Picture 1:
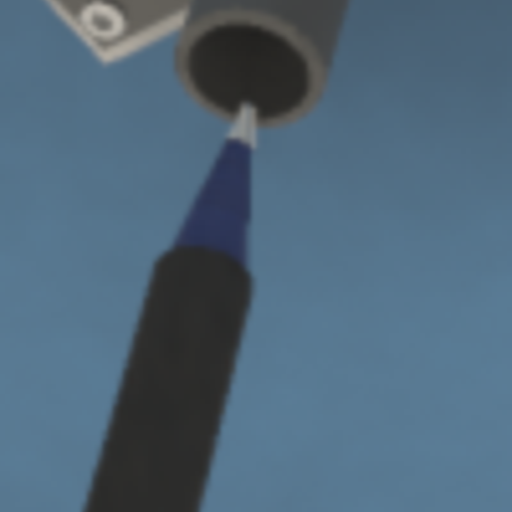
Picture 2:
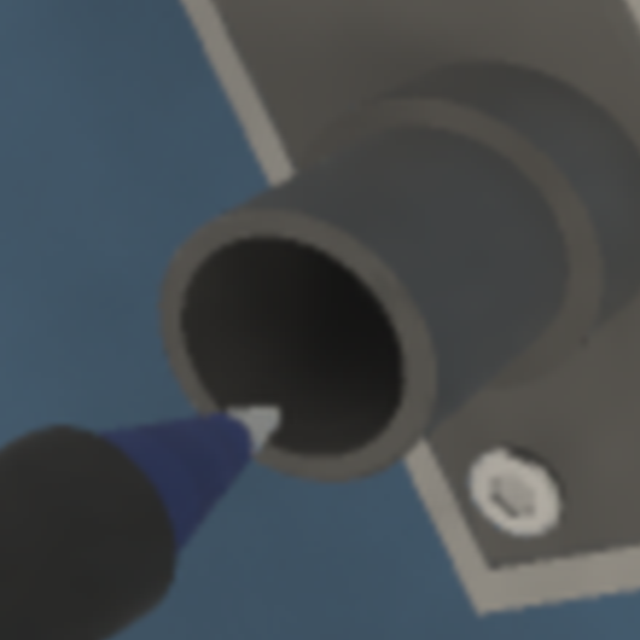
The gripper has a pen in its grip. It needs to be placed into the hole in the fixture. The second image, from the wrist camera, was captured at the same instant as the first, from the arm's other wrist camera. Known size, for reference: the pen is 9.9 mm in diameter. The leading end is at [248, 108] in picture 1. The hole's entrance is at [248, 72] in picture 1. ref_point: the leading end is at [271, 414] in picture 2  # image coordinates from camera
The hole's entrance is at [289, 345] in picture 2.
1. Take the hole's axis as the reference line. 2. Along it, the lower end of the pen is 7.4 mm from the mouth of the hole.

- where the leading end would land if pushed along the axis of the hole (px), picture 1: [263, 61]
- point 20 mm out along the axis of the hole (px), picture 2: [164, 432]
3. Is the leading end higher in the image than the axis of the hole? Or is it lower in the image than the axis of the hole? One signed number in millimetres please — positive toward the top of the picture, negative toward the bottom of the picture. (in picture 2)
-2.0
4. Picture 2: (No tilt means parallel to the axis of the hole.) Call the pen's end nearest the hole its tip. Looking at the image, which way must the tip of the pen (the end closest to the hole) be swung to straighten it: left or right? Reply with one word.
left
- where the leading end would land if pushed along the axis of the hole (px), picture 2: [314, 382]
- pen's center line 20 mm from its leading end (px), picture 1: [209, 256]
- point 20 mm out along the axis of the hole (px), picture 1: [205, 203]
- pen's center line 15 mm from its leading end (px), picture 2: [153, 482]
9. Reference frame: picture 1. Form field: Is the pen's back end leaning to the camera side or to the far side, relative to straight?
The back end leans 4° to the far side.
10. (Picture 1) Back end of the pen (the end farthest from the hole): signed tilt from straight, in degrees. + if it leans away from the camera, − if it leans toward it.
4°
